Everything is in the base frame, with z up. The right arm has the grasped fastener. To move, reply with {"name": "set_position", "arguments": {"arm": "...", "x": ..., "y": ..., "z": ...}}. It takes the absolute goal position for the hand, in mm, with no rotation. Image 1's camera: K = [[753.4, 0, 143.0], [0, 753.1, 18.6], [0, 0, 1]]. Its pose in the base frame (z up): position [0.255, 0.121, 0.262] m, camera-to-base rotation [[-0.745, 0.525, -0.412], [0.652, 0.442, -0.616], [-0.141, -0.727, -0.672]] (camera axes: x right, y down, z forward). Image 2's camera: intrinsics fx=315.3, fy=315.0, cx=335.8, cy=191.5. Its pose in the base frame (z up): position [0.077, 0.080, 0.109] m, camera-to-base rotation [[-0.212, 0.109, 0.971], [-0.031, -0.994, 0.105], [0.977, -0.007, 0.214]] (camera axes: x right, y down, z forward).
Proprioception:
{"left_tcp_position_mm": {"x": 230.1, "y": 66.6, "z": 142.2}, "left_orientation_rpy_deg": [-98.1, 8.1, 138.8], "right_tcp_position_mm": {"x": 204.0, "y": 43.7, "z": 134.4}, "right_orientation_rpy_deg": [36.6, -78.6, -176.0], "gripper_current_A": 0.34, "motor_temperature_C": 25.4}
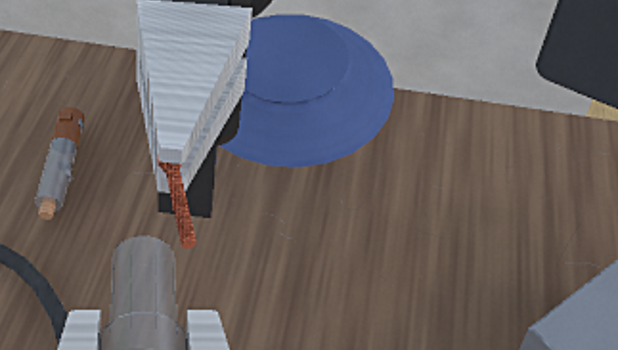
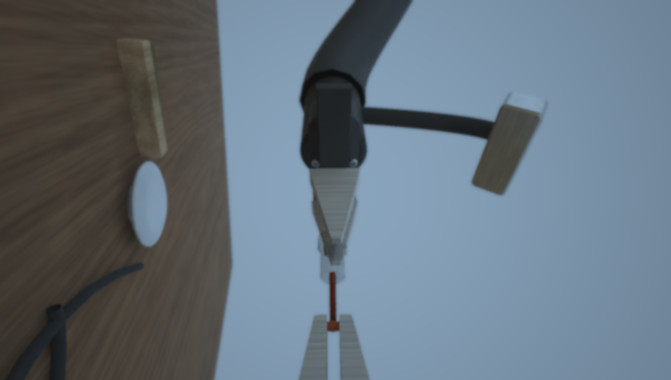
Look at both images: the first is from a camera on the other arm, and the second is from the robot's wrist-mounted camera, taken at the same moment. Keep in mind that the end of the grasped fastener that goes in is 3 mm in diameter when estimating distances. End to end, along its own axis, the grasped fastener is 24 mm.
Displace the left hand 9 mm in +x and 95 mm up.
{"name": "set_position", "arguments": {"arm": "left", "x": 239.1, "y": 66.6, "z": 237.2}}
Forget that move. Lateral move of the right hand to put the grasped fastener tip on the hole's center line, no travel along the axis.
{"name": "set_position", "arguments": {"arm": "right", "x": 210.3, "y": 38.2, "z": 135.7}}
